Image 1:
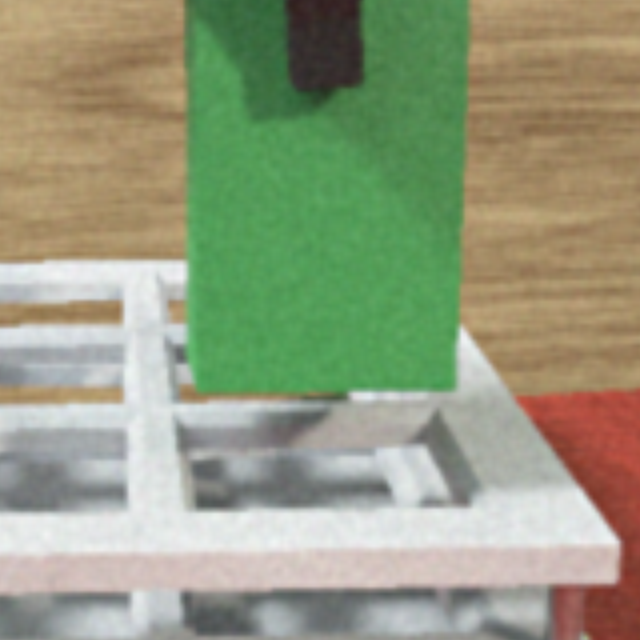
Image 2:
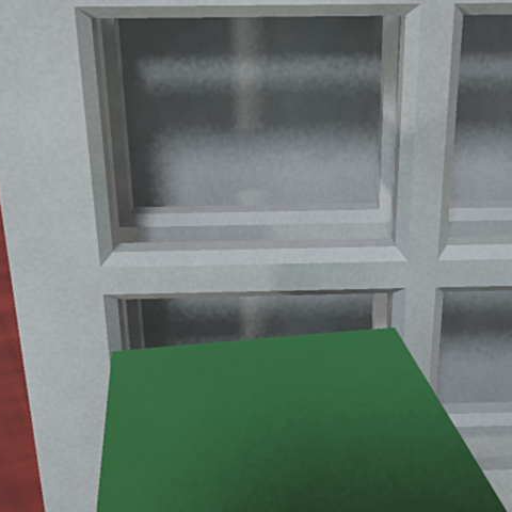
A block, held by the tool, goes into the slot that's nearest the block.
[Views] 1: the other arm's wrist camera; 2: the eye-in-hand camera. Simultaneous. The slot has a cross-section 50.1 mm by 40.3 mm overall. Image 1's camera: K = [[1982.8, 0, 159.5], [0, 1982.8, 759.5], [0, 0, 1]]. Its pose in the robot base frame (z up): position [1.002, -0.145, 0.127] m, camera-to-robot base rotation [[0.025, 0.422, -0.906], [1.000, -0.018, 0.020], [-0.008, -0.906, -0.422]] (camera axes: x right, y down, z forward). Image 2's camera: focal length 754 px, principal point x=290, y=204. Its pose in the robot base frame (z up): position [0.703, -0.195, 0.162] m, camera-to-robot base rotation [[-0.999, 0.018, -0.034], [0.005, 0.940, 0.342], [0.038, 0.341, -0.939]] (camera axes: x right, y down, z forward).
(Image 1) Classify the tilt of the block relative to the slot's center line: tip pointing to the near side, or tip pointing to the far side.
Near side

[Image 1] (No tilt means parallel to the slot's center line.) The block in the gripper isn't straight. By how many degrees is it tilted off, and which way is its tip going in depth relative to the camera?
8°, tip toward the camera

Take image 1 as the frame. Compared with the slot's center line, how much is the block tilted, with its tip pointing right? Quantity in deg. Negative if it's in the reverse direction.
1

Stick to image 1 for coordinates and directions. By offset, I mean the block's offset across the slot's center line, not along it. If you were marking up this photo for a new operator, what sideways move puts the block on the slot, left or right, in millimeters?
Right, 2 mm
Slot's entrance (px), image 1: x=320, y=455
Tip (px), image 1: x=312, y=374
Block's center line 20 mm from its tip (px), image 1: x=313, y=238
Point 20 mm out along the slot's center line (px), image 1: x=324, y=326
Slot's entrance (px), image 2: x=258, y=397
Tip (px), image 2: x=258, y=431
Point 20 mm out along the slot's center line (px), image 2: x=258, y=468
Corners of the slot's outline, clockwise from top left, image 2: x=115, y=304, x=394, y=298, x=386, y=480, x=132, y=487
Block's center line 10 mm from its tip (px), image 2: x=266, y=470
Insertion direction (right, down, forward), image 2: [-0.04, -0.34, 0.94]
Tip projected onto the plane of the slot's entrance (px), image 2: x=258, y=389
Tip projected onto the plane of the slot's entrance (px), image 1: x=310, y=455
